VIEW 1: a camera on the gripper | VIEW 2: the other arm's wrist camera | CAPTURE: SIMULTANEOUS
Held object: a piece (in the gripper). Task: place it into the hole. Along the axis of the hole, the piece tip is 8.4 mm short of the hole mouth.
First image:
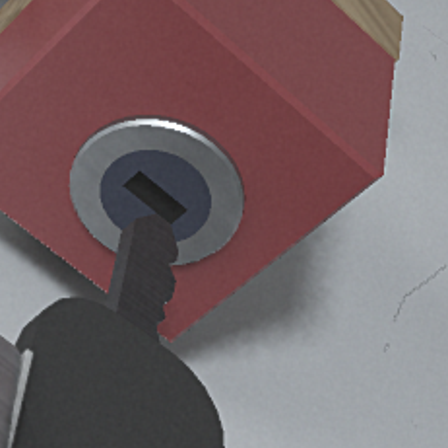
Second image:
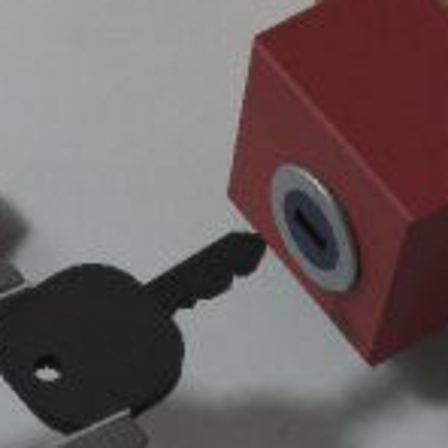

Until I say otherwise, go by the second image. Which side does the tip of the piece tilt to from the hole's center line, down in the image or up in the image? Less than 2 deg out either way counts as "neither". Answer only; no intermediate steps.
up

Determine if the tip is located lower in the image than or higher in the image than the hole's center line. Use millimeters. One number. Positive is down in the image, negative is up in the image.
-1.7

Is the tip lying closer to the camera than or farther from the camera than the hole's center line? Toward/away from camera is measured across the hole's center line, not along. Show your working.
The second image: tip at (262, 242), hole at (310, 230)
The first image: tip at (156, 225), hole at (155, 197)
Let g be the gap along the axis, d the offset away from the second image's camera, and s the offset downward in the second image
s ≈ -1.7 mm
In the second image it looks 6.6 mm out along the axis: 0.9 g + 0.43 d = 6.6
In the first image it looks 0.9 mm across the axis (right is positive): -0.81 d + 0.58 s = 0.9
Solving: g = 8.4 mm, d = -2.3 mm
Answer: closer

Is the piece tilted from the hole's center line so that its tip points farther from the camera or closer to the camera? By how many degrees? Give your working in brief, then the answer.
Tip at (262, 242)
30 mm back along its center line: (88, 349)
If it were straight, that would be at (80, 340)
The difference has a component of 2.1 px closer to the camera
At about 2.5 px/mm, that's 2.1 / 2.5 = 0.8 mm
Its tail end leans asin(0.8 / 30) = 2° that way, so its tip points farther from the camera
Answer: farther, 2 deg
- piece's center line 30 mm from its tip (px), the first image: (117, 425)
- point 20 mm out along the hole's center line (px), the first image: (123, 309)
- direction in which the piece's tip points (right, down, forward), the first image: [0.08, -0.67, 0.73]
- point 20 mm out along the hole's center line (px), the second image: (193, 294)
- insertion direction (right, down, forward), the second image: [0.84, -0.47, 0.26]
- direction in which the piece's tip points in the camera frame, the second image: [0.81, -0.51, 0.28]
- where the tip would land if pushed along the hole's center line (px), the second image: (311, 215)
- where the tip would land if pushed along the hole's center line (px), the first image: (168, 180)
